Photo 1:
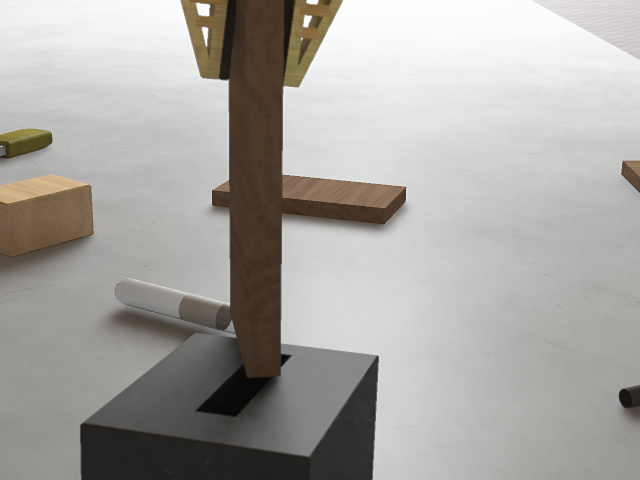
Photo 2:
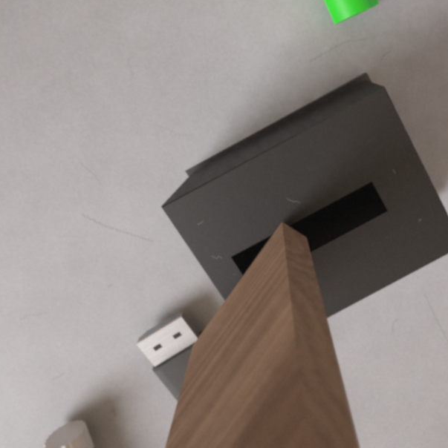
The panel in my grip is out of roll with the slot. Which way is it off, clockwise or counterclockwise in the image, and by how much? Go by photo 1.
Counterclockwise, by 26°.

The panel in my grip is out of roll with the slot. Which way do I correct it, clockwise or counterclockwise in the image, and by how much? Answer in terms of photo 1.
Clockwise, by 26°.

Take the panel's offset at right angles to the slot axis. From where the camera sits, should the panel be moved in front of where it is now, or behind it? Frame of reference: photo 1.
in front

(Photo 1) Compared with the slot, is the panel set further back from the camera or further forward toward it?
Further back

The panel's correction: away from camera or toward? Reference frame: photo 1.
Toward the camera.

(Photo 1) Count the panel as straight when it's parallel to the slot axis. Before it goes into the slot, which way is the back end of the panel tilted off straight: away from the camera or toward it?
The back end is tilted 4° toward the camera.

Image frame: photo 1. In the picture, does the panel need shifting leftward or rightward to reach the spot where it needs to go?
It needs shifting leftward.

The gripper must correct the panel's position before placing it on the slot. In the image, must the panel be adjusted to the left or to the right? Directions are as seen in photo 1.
To the left
